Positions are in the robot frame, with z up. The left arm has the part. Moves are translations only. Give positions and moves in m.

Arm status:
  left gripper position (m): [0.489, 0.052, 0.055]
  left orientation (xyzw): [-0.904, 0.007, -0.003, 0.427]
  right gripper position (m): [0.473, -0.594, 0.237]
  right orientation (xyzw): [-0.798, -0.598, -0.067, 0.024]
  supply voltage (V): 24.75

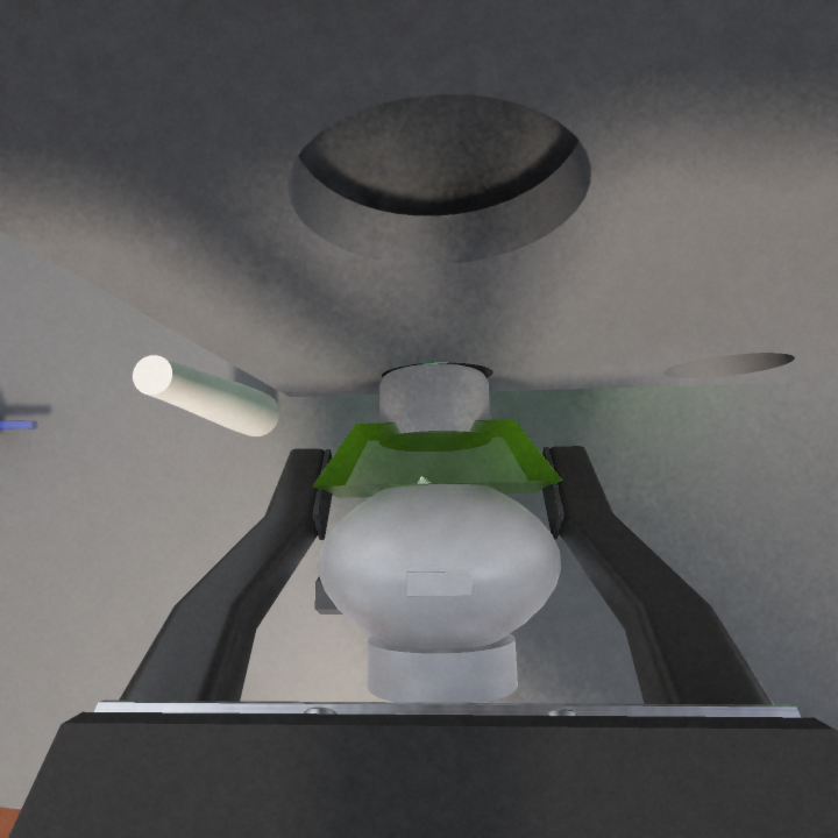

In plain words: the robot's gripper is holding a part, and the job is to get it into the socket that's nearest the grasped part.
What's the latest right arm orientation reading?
[-0.798, -0.598, -0.067, 0.024]

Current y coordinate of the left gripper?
0.052

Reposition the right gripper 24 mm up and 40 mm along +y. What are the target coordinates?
[0.473, -0.554, 0.261]
